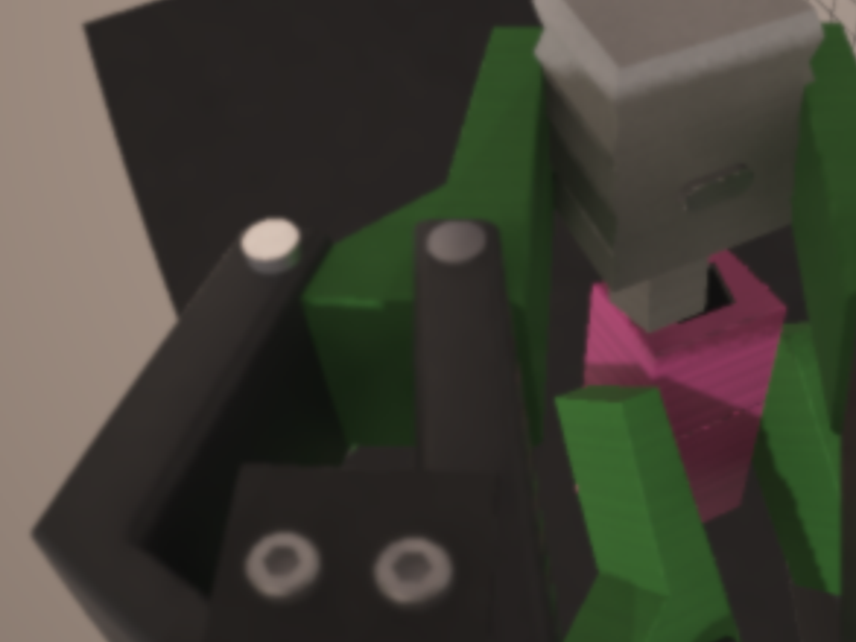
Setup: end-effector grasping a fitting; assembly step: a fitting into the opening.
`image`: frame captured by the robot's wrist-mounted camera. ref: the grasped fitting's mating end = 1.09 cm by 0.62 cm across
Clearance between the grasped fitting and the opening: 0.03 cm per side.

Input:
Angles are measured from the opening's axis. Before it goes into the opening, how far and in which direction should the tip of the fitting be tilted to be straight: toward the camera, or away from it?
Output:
7.7° toward the camera
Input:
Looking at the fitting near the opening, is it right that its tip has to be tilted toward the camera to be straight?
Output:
Yes
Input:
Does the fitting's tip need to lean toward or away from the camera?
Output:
It needs to lean toward the camera.
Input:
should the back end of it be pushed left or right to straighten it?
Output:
right
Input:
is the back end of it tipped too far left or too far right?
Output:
left
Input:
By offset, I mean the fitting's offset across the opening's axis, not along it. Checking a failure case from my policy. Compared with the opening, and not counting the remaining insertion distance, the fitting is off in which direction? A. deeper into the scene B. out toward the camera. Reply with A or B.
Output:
B
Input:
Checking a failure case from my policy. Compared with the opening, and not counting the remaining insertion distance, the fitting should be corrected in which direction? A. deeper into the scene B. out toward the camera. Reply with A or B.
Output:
A
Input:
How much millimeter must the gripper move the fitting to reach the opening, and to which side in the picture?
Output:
3.0 mm to the right
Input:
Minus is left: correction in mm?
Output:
3.0 mm
